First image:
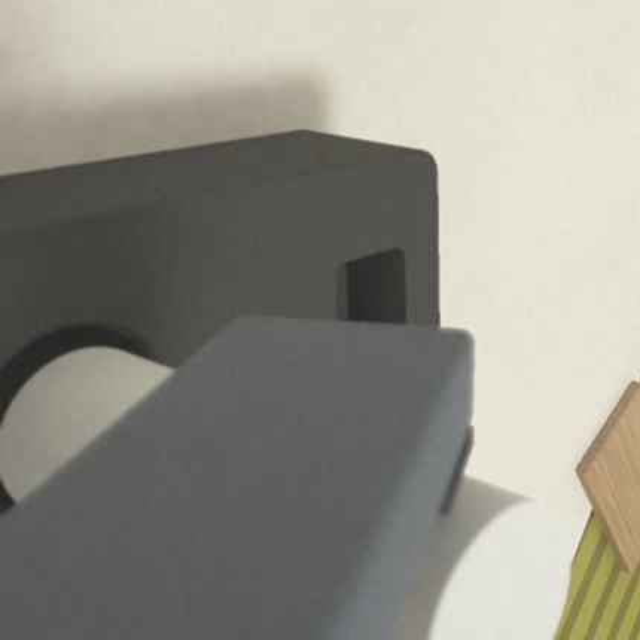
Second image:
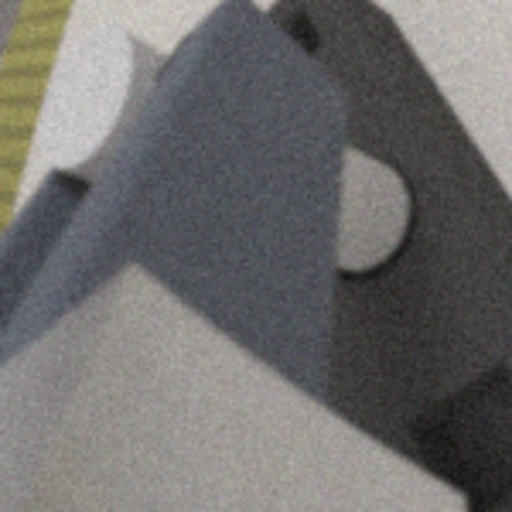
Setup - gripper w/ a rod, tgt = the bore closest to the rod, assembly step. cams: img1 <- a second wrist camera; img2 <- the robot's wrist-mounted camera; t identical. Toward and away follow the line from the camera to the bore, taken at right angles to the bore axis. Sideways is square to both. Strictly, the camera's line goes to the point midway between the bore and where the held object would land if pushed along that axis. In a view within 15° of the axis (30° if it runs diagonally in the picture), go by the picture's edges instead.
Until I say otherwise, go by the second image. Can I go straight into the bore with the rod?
Yes. It's lined up and straight, so push it straight in.

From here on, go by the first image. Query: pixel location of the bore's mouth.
(77, 423)

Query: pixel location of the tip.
(85, 432)

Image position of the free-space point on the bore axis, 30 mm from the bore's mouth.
(247, 494)

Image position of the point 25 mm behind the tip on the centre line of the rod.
(225, 493)

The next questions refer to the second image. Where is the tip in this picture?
(361, 215)

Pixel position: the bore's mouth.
(362, 219)

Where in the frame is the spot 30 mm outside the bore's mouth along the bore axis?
(252, 176)

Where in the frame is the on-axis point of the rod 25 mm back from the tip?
(271, 179)

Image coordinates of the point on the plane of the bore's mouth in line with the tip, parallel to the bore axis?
(366, 217)

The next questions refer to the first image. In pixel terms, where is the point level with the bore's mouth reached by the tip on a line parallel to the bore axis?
(77, 429)

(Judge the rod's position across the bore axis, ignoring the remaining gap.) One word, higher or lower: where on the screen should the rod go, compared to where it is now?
higher

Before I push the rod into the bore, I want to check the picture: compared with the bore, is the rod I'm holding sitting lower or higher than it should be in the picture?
lower

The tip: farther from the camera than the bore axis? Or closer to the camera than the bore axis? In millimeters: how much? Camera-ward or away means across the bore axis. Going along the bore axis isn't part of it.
0.5 mm farther
